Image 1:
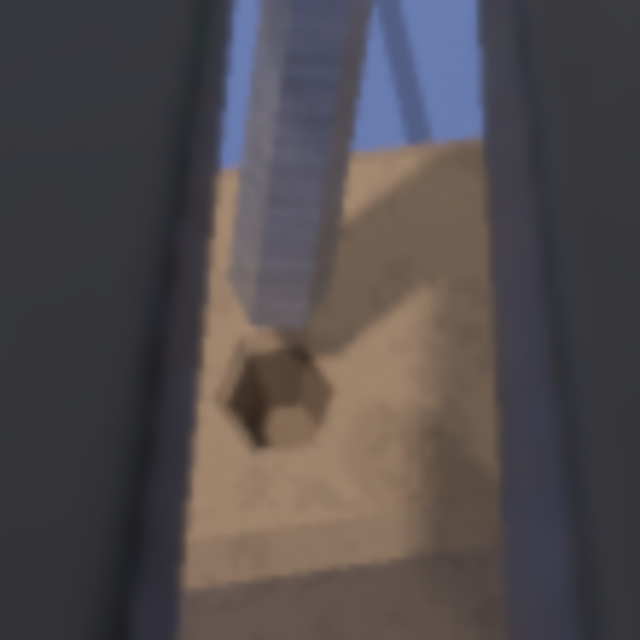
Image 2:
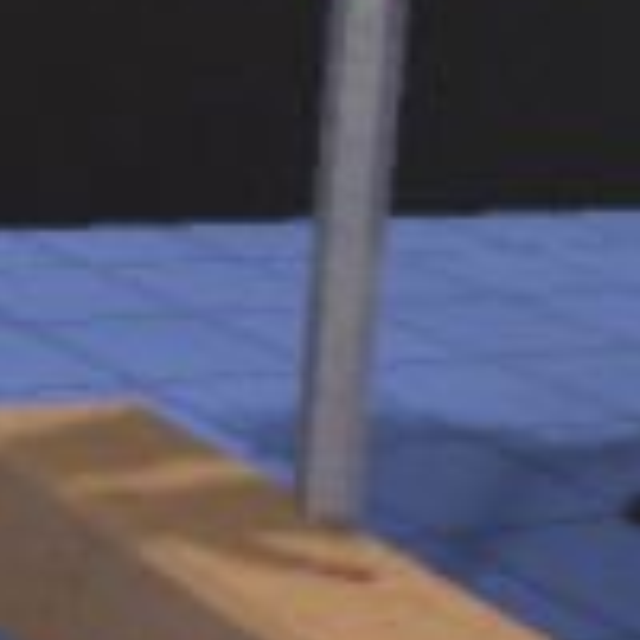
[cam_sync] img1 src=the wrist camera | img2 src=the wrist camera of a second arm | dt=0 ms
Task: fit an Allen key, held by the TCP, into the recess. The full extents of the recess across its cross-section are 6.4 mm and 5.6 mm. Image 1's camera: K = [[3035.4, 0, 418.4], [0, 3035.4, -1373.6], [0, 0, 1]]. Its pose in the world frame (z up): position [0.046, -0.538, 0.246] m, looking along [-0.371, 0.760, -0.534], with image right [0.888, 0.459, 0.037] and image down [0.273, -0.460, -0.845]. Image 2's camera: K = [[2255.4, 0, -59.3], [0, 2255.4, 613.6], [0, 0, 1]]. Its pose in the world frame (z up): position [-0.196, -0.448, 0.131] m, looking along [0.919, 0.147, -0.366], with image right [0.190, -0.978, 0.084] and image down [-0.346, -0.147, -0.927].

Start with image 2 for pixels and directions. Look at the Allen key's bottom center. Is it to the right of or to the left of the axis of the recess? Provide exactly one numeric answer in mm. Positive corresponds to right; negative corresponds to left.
-2.4
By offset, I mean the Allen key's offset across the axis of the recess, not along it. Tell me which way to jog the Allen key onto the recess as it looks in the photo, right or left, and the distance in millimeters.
Right, 2.4 millimeters
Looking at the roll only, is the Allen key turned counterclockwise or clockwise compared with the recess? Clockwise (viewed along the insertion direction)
Clockwise
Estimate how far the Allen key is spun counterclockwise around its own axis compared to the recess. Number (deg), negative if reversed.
-9.1
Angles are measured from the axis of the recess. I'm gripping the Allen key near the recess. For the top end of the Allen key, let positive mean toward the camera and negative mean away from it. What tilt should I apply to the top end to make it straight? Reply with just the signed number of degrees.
2.2
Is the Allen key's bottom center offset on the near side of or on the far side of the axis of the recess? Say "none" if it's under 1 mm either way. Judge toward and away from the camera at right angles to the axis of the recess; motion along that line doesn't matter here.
Near side
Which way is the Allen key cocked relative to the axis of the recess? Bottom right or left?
Right
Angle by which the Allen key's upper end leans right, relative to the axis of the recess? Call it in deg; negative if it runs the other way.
-3.7
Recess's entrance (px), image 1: (281, 390)
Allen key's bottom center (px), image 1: (278, 287)
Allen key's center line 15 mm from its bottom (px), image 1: (299, 130)
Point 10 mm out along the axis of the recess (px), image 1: (283, 296)
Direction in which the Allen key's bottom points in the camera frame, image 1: [-0.10, 0.86, 0.50]
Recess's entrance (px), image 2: (343, 567)
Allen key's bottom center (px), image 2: (325, 511)
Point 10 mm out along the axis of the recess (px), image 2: (360, 463)
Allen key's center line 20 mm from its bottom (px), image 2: (344, 289)
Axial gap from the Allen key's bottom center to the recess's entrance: 5.6 mm
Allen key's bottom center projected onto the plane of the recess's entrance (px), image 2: (316, 569)
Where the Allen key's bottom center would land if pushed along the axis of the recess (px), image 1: (277, 339)
